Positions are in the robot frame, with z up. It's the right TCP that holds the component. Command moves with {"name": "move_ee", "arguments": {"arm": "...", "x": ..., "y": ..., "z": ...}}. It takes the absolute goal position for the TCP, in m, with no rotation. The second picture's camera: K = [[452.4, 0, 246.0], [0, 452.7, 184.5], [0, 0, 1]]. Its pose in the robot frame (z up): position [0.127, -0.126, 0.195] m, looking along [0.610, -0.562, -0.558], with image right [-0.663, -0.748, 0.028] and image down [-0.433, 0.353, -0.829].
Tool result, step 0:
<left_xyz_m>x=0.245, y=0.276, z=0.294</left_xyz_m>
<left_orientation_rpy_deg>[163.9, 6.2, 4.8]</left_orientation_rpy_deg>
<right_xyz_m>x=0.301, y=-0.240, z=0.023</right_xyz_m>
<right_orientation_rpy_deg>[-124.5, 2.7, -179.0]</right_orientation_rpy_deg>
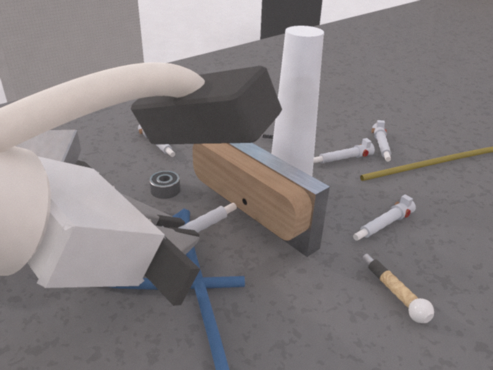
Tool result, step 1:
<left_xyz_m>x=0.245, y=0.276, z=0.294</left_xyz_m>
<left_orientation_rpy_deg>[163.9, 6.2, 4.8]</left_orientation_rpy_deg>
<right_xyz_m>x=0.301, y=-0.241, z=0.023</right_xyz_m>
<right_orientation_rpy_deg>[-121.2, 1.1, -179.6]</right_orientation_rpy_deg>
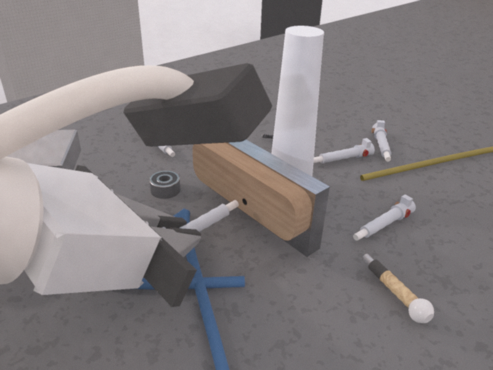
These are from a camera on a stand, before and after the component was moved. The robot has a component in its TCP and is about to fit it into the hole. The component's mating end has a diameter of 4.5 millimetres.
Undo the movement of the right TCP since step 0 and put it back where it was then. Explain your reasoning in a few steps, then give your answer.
Now at x=0.301, y=-0.241, z=0.023
Move by x=0.000, y=0.001, z=0.000
x: 0.301 + 0.000 = 0.301
y: -0.241 + 0.001 = -0.240
z: 0.023 + 0.000 = 0.023
Answer: {"name": "move_ee", "arguments": {"arm": "right", "x": 0.301, "y": -0.240, "z": 0.023}}
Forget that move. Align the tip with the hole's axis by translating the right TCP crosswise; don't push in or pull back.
{"name": "move_ee", "arguments": {"arm": "right", "x": 0.301, "y": -0.241, "z": 0.021}}
